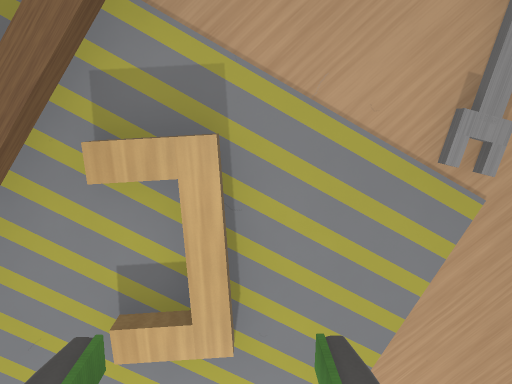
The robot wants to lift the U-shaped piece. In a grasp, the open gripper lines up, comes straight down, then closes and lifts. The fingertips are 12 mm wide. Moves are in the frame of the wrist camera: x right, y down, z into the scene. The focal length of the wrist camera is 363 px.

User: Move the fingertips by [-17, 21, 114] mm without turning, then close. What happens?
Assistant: It's held firmly, and lifts cleanly.

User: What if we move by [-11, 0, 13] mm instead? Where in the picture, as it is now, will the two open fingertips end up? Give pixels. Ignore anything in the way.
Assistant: [89, 334] and [276, 333]

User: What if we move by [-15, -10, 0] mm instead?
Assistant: [53, 317] and [263, 317]

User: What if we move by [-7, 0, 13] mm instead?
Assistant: [101, 334] and [288, 333]

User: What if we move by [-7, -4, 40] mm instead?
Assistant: [128, 298] and [281, 298]
